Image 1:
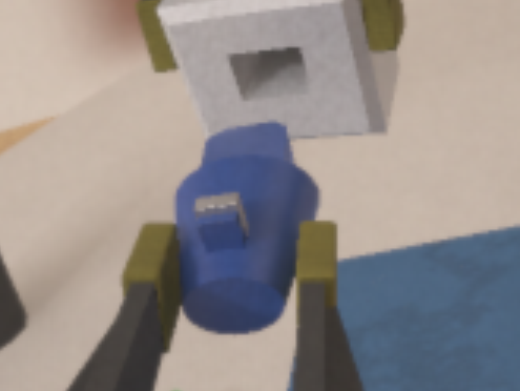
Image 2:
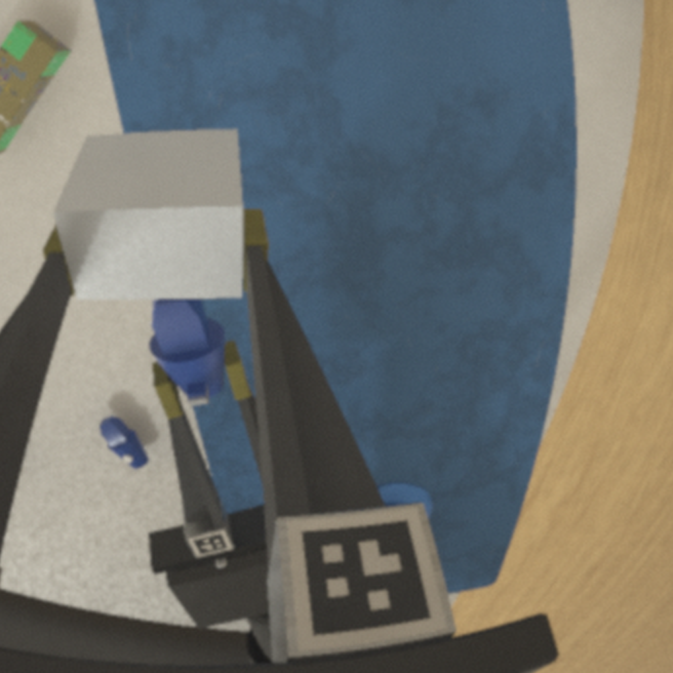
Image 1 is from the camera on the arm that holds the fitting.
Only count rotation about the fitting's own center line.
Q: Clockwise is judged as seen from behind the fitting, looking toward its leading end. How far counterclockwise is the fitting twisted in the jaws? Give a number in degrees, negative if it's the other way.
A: 9
